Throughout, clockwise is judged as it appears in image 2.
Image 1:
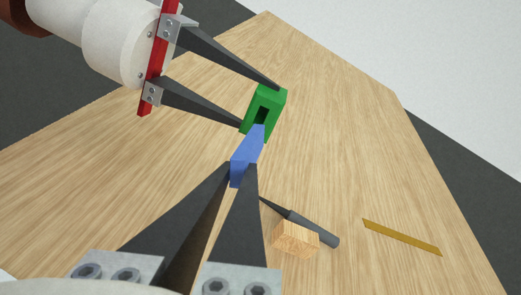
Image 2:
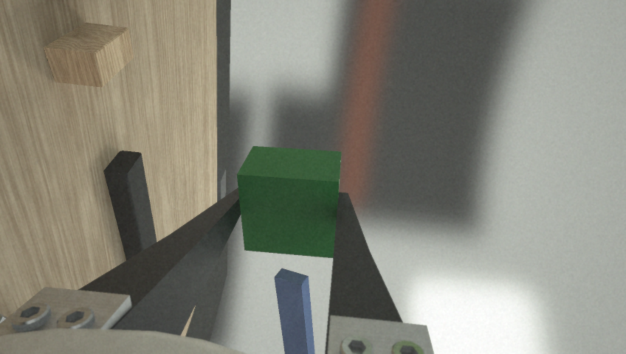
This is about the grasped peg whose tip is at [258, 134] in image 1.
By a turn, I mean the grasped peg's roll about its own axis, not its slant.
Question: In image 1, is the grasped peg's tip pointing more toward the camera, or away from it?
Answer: away
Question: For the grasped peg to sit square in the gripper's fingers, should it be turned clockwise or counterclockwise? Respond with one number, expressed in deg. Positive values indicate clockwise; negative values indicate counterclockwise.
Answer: 0.0
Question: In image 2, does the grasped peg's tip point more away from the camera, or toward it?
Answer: toward
